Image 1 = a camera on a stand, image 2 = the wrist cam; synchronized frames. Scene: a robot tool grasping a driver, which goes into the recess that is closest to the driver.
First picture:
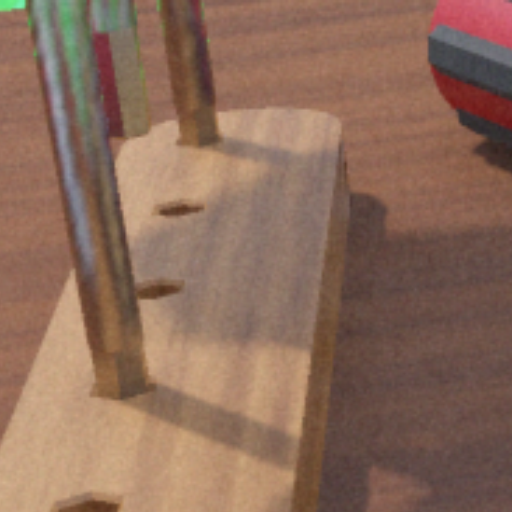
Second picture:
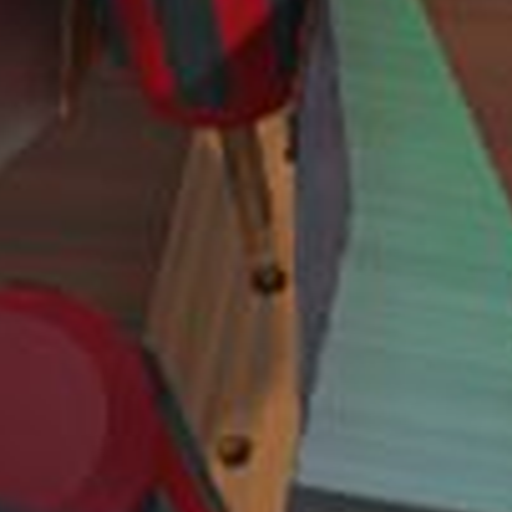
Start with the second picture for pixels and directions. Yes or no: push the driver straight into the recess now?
Yes. It's lined up and straight, so slide it straight in.
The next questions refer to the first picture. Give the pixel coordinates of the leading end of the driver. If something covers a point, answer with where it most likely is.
[128, 133]
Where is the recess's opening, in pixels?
[154, 288]
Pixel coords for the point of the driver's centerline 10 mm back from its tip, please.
[111, 25]
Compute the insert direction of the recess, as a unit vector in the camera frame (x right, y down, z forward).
[0.08, 0.86, 0.51]
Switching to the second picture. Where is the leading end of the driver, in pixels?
[261, 241]
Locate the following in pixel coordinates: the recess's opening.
[268, 278]
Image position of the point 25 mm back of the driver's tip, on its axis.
[246, 168]
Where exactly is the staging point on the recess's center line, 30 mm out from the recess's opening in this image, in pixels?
[253, 199]
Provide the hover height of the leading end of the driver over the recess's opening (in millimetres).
15.1
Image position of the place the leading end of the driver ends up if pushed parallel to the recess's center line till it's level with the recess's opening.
[269, 278]
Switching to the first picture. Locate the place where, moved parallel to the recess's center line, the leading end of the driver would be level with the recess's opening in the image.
[154, 288]
